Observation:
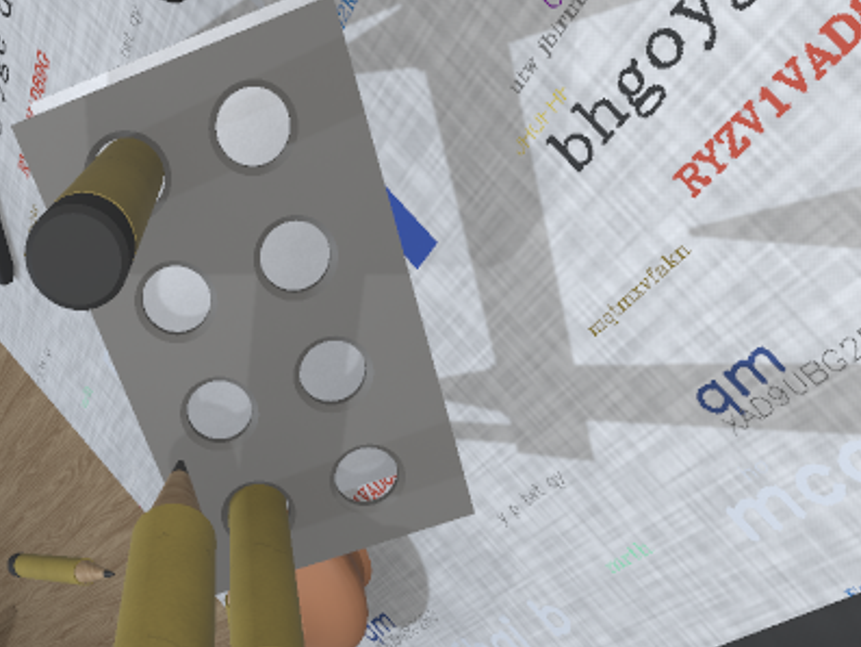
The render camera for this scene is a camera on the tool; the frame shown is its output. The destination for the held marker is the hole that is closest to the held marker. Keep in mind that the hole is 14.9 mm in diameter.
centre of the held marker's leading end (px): (180, 463)
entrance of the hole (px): (219, 414)
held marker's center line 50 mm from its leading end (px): (167, 611)
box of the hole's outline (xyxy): [186, 383, 252, 445]
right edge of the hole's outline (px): (252, 416)
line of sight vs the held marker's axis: 25.7°
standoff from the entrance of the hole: 37 mm
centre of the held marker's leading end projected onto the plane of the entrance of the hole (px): (187, 396)
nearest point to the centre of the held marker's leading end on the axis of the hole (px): (218, 483)

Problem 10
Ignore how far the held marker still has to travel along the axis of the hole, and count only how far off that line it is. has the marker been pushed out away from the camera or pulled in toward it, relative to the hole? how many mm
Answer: pulled in toward the camera, 4 mm

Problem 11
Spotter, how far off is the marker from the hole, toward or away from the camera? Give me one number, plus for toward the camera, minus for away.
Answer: +4 mm

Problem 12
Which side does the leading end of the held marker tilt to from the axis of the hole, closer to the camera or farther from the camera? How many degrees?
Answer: closer, 2.3°
